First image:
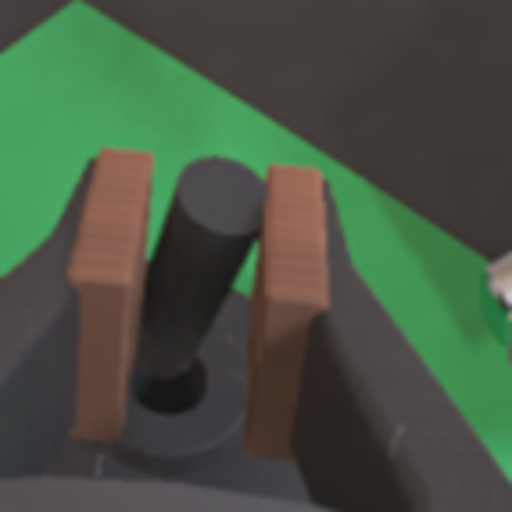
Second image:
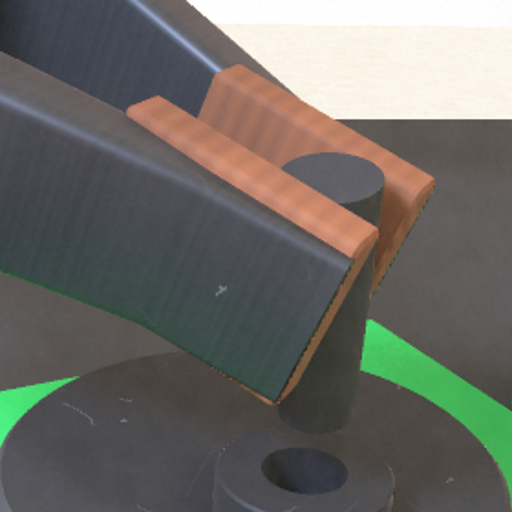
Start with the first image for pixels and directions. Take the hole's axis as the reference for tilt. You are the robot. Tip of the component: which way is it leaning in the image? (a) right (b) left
b
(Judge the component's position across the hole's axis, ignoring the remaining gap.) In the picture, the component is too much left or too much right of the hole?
Too much left
